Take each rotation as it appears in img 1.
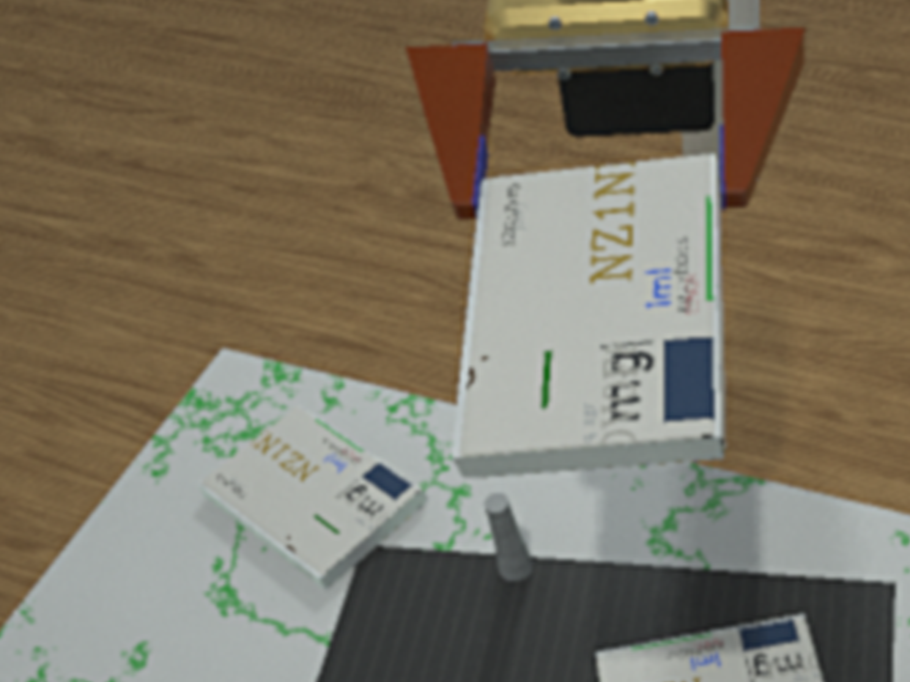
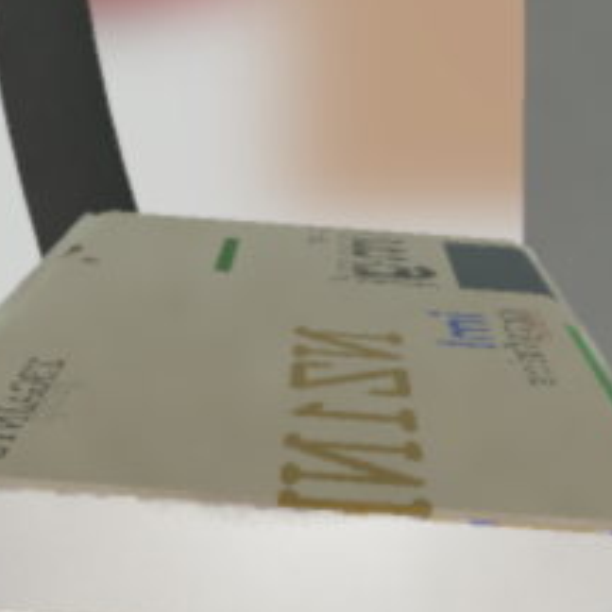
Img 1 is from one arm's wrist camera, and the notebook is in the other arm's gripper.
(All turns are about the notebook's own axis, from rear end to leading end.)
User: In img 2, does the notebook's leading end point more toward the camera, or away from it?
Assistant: Away

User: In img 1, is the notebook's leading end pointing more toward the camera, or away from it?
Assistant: Toward

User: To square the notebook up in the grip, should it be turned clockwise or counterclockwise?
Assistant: Clockwise

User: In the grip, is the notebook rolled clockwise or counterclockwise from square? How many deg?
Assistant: 4.7° counterclockwise
